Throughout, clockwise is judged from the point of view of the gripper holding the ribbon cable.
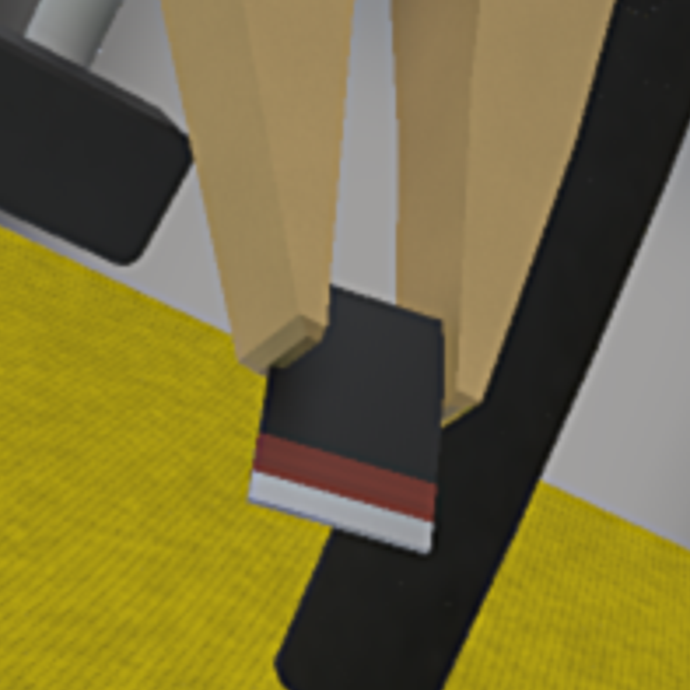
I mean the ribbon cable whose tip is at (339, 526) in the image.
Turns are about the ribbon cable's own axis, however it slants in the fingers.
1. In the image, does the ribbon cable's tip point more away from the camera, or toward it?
toward

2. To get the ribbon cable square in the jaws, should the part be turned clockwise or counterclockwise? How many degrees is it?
18° counterclockwise

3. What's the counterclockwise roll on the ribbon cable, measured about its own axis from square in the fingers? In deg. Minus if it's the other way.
-18
